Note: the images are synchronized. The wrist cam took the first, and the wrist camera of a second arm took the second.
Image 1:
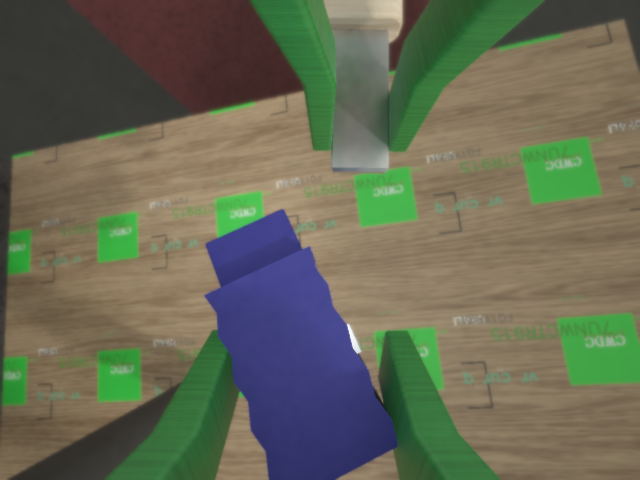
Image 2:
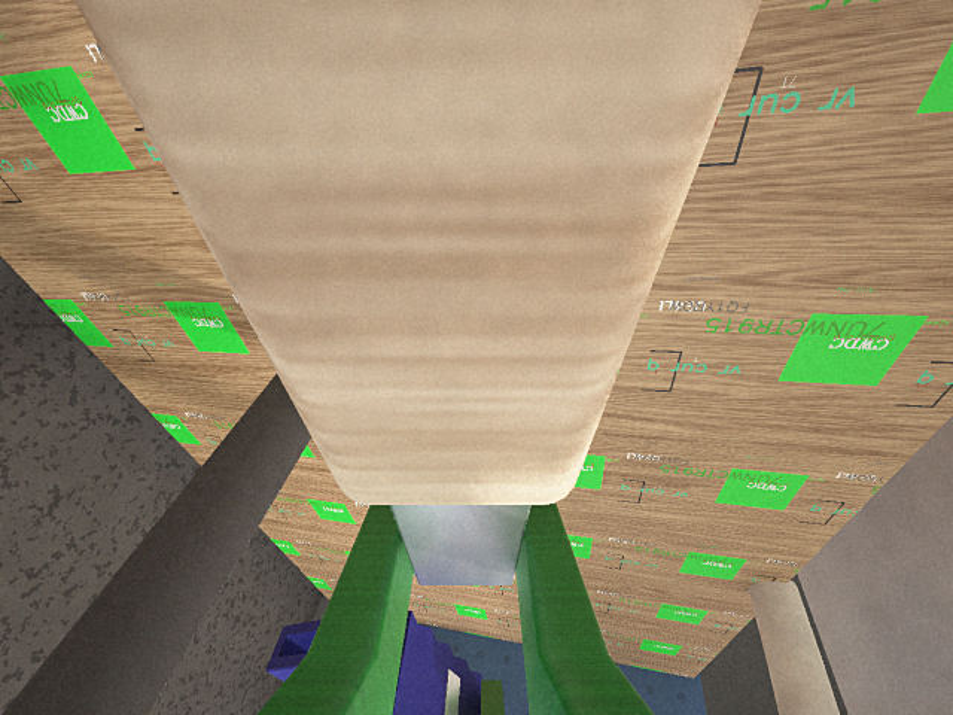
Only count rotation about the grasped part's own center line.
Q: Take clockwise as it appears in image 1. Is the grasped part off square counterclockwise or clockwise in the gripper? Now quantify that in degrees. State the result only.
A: 3° counterclockwise
